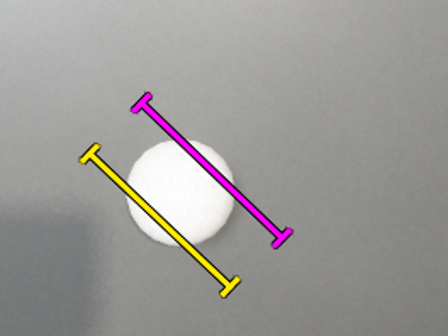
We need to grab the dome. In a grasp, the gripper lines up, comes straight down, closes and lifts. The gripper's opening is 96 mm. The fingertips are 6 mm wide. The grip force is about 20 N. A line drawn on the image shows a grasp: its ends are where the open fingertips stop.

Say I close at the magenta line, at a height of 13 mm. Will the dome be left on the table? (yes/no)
yes
